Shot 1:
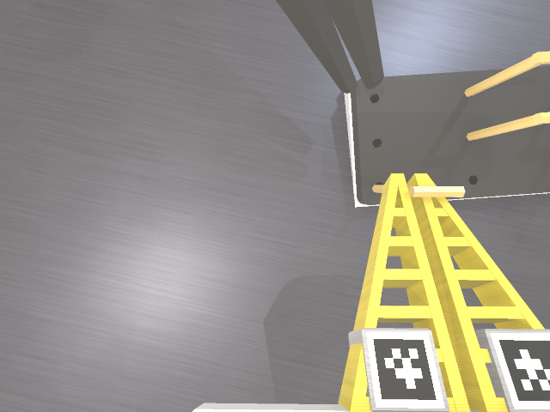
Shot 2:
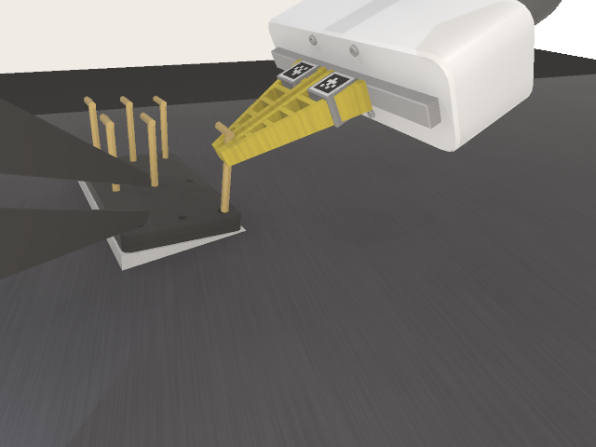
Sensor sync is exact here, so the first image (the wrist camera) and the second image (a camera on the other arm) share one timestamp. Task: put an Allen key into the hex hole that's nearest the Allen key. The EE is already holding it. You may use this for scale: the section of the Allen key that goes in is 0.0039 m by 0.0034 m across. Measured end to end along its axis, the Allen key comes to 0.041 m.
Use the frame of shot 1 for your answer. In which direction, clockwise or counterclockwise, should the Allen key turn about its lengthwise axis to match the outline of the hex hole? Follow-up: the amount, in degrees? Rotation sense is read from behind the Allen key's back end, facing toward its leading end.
Can't tell exactly from this view: somewhere between 3° clockwise and 25° counterclockwise. A closer look or another angle would help.
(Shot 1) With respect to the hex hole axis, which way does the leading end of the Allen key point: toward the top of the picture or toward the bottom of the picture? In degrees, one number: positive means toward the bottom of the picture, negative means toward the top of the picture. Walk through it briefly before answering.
Leading end at x=376, y=188
30 mm back along its center line: x=405, y=190
If it were straight, that would be at x=408, y=188
The difference has a component of 2.0 px toward the bottom of the picture
At about 2.9 px/mm, that's 2.0 / 2.9 = 0.7 mm
Its back end leans asin(0.7 / 30) = 1° that way, so its leading end points toward the top of the picture
=> -1
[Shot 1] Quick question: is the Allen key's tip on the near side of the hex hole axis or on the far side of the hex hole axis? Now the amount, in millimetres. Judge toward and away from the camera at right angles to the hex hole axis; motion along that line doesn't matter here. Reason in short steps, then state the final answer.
Shot 1: leading end at x=376, y=188, hex hole at x=379, y=186
Shot 2: leading end at x=224, y=211, hex hole at x=221, y=211
Let g be the gap along the axis, d the offset away from shot 1's camera, and s the offset downward in shot 1
s ≈ 0.8 mm
In shot 1 it looks -1.5 mm out along the axis: 0.36 g + 0.93 d - 0.01 s = -1.5
In shot 2 it looks -0.1 mm out along the axis: 0.9 g + 0.4 d + 0.16 s = -0.1
Solving: g = 0.6 mm, d = -1.8 mm
=> 1.8 mm to the near side
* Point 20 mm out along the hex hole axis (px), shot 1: x=399, y=186
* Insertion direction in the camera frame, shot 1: [-0.02, -0.03, 1.00]
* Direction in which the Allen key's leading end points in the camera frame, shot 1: [0.01, -0.06, 1.00]
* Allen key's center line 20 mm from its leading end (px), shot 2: x=226, y=173
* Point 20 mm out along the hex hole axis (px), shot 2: x=222, y=172
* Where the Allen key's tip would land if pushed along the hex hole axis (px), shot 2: x=224, y=212
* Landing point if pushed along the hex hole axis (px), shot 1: x=375, y=188
